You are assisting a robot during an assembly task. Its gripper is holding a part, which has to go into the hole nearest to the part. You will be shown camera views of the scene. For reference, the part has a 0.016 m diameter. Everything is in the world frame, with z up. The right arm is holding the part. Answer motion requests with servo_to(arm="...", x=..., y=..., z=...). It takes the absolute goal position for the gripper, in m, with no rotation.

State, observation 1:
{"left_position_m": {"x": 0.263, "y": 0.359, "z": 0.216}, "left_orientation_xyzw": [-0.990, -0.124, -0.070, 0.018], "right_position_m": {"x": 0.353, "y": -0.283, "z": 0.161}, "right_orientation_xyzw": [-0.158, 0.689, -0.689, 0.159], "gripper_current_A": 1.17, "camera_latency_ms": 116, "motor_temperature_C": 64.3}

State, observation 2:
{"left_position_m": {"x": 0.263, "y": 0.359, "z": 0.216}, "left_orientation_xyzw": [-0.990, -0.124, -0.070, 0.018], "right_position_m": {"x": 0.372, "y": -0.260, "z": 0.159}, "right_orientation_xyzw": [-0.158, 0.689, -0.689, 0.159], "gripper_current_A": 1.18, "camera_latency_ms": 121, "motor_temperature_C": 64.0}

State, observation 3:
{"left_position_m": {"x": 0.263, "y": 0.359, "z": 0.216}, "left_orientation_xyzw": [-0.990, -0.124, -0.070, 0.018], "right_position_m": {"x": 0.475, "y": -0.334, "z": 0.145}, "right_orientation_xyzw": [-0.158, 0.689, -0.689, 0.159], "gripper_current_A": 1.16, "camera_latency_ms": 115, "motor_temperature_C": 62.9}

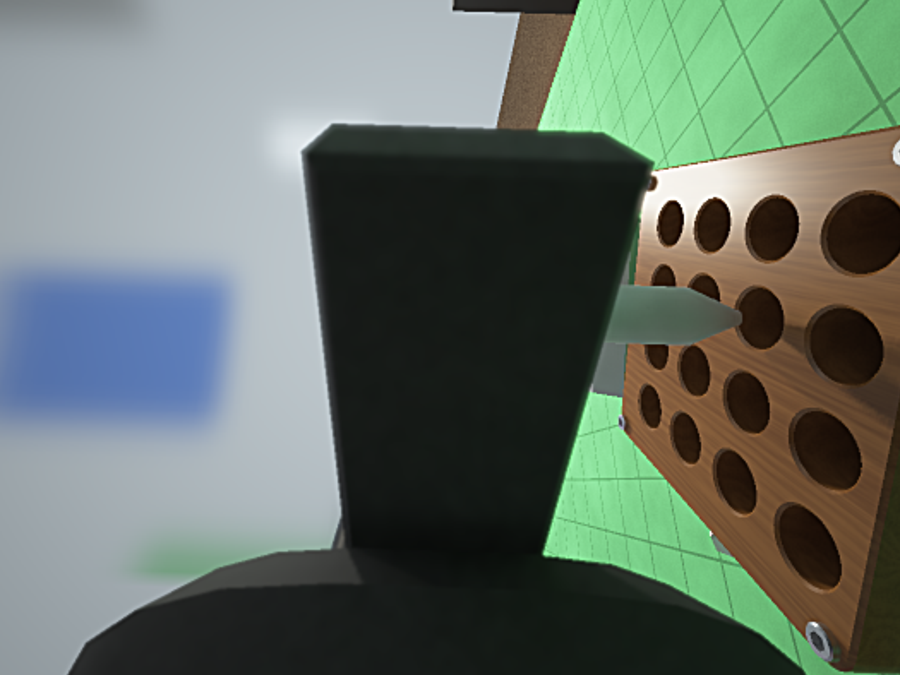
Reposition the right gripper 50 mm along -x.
servo_to(arm="right", x=0.425, y=-0.334, z=0.145)
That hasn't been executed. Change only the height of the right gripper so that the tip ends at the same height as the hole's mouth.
servo_to(arm="right", x=0.475, y=-0.334, z=0.140)
